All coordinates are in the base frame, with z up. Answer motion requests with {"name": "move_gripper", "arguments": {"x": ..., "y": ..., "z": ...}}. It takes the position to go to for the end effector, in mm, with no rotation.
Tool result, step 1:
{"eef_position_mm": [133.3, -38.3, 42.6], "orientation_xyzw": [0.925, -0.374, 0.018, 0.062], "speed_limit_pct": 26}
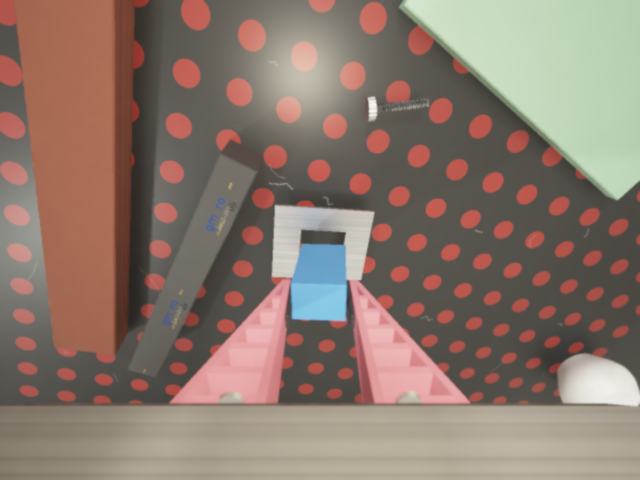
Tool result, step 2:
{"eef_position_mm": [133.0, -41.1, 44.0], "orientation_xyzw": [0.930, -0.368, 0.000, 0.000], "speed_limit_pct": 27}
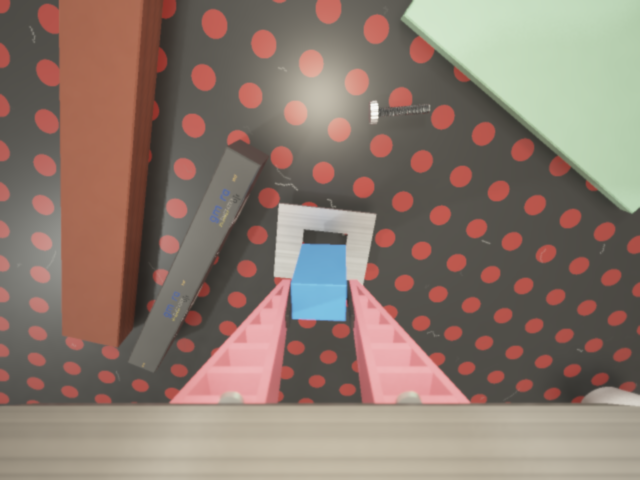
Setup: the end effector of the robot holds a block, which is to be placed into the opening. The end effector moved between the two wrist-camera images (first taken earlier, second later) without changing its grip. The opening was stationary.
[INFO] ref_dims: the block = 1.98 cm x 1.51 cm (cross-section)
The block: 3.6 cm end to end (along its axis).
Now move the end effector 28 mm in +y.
{"name": "move_gripper", "arguments": {"x": 133.0, "y": -13.1, "z": 44.0}}
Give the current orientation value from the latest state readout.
[0.930, -0.368, 0.000, 0.000]
